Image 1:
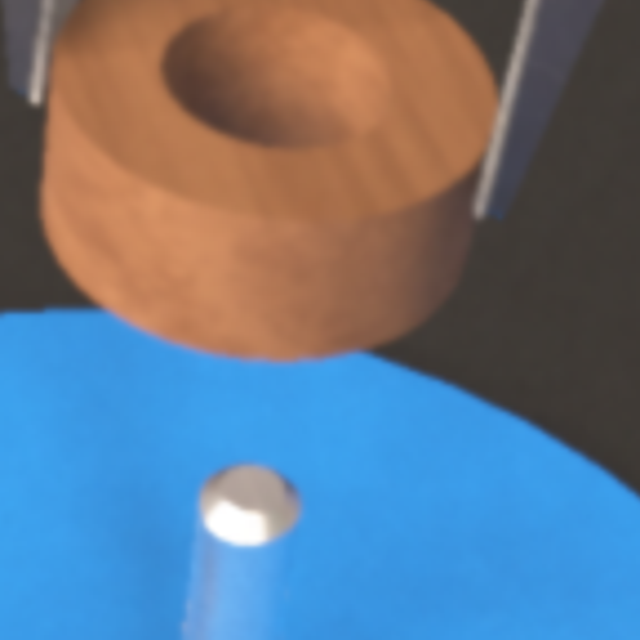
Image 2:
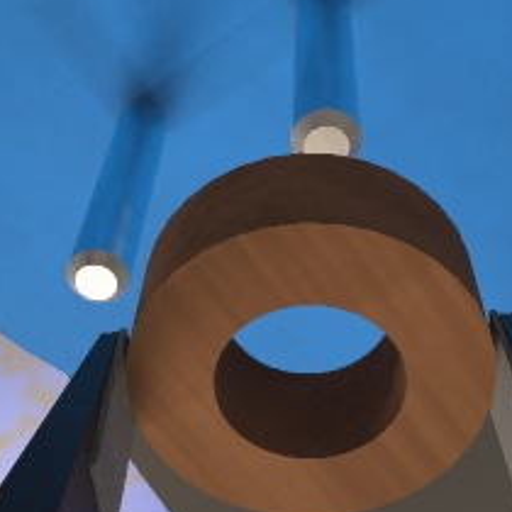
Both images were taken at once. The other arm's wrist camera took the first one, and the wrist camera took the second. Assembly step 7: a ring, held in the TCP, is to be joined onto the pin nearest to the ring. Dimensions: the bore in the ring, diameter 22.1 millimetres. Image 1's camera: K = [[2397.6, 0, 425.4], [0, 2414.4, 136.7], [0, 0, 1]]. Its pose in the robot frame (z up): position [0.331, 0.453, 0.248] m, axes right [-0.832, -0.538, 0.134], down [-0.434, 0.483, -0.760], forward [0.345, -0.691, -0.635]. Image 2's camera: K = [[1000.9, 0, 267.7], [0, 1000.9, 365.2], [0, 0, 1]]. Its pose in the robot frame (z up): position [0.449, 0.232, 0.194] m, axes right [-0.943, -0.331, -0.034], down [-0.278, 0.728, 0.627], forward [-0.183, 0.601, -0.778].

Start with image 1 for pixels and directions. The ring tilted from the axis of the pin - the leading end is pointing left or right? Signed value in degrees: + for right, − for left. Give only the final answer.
-1

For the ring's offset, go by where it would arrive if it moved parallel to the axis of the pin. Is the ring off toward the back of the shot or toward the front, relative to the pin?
Toward the front

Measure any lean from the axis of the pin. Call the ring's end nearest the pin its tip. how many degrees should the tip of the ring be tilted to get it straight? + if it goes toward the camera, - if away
-2°

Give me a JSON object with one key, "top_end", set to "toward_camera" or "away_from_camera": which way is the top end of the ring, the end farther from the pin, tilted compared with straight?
{"top_end": "away_from_camera"}
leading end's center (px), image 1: (257, 214)
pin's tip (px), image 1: (252, 490)
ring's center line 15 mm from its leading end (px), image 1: (275, 93)
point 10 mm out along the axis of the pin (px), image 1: (260, 427)
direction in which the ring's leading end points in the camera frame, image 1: [-0.16, 0.78, 0.61]
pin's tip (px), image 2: (326, 147)
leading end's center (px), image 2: (308, 304)
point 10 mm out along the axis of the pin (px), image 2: (327, 177)
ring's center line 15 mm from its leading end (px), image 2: (309, 375)
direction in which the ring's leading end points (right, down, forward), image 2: [0.02, -0.60, 0.80]
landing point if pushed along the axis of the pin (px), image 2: (308, 156)
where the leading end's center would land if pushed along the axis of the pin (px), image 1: (223, 493)

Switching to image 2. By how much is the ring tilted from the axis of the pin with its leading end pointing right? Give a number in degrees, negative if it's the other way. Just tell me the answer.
-1

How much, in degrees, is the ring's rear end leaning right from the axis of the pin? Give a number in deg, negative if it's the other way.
1
